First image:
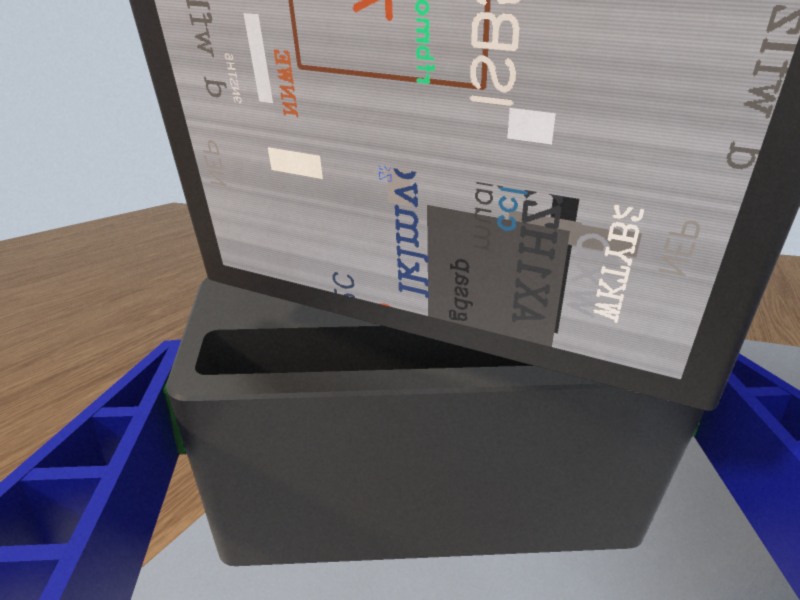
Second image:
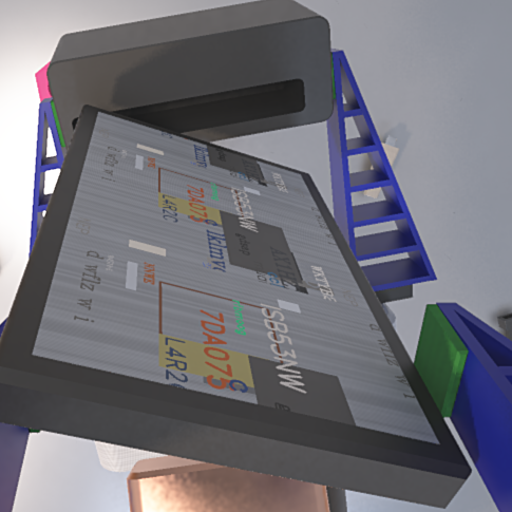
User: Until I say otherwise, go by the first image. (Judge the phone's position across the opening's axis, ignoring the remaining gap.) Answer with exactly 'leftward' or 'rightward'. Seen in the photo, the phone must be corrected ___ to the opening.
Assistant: leftward
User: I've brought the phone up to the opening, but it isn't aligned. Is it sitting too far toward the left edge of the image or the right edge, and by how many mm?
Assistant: The right edge, 0.7 mm
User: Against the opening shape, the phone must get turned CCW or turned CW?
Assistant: CCW
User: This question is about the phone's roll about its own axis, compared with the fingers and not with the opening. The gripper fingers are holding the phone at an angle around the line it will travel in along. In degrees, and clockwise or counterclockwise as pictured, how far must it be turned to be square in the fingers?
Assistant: 18 degrees, counterclockwise
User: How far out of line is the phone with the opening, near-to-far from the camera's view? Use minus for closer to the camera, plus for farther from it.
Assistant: -8.2 mm
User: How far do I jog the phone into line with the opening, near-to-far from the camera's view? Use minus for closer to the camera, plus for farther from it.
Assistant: +8.2 mm
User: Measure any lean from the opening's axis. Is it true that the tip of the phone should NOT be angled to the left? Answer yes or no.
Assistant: no
